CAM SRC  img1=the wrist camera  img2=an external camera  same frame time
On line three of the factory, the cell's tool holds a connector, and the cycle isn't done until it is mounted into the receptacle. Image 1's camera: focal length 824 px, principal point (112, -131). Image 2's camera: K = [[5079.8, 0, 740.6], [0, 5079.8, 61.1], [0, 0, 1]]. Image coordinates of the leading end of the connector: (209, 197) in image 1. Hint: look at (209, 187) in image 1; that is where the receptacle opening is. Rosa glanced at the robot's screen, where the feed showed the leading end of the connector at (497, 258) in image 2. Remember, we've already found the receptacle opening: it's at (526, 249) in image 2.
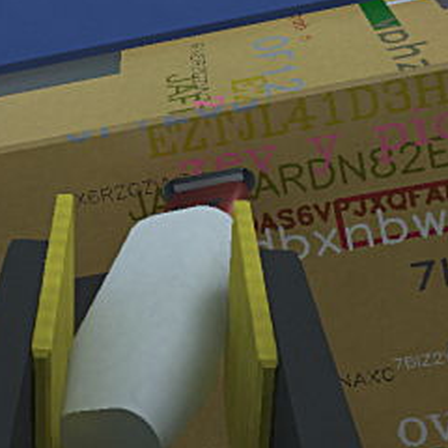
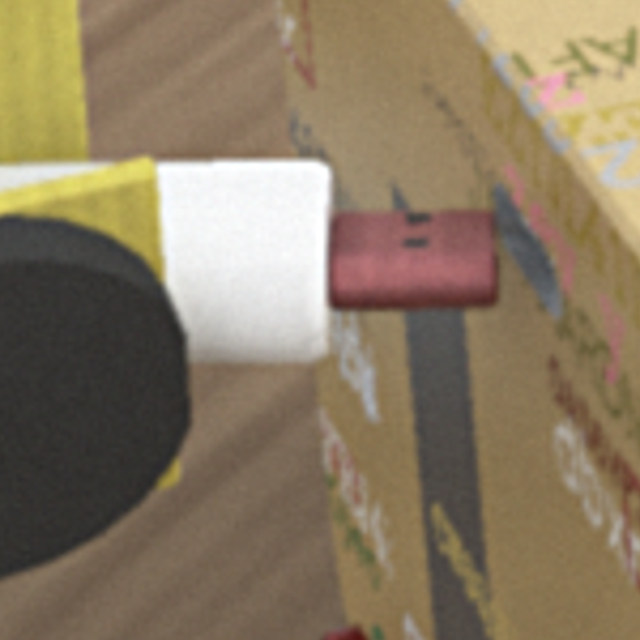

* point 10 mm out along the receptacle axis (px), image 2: (294, 301)
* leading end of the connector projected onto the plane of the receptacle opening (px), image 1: (208, 189)
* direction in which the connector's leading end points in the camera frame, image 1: [0.35, -0.22, 0.91]

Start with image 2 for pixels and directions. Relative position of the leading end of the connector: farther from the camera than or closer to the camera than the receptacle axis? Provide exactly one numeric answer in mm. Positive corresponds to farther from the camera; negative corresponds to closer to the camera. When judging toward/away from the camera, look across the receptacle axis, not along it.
0.1
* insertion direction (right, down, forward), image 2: [0.94, -0.20, 0.29]
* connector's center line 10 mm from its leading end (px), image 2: (255, 261)
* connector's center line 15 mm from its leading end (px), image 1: (162, 310)

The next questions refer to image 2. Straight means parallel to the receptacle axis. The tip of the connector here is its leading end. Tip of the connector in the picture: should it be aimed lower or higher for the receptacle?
higher

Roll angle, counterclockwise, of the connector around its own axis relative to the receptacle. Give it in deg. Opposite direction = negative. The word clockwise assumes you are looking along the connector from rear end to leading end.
12
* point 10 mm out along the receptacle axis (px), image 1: (217, 260)

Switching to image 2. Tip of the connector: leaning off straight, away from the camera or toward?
Toward

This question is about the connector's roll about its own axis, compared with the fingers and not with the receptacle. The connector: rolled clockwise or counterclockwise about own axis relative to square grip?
counterclockwise
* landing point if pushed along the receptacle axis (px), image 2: (526, 252)

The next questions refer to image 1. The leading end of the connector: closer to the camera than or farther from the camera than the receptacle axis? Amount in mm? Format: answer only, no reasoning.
0.2 mm farther

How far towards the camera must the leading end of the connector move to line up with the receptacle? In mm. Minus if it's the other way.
0.2
